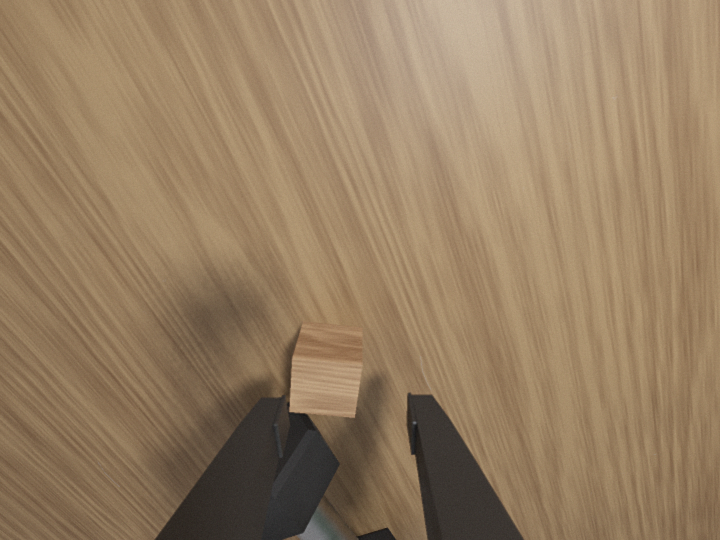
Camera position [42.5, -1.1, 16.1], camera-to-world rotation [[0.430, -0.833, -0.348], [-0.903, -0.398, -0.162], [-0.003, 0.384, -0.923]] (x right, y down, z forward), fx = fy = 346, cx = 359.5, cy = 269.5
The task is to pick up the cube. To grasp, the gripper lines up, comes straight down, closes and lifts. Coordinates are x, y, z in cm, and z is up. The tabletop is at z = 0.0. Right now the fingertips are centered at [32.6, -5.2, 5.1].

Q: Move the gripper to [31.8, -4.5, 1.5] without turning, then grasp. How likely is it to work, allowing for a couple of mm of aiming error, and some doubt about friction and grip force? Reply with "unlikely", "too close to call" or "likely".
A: likely

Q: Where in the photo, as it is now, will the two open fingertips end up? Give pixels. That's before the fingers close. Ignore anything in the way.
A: [284, 362] and [379, 360]

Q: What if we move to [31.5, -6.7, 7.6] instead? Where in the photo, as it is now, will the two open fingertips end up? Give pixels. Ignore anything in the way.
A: [301, 496] and [436, 494]

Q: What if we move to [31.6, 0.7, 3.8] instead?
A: [157, 358] and [270, 356]

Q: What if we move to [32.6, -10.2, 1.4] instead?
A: [388, 389] and [480, 387]

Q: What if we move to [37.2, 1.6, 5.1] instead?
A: [146, 245] and [292, 242]

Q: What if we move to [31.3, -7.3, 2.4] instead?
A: [328, 401] and [424, 399]

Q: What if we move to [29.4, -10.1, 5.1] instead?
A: [361, 492] and [466, 490]

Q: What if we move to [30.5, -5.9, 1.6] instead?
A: [299, 391] and [391, 390]

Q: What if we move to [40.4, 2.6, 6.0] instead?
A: [117, 140] and [295, 135]
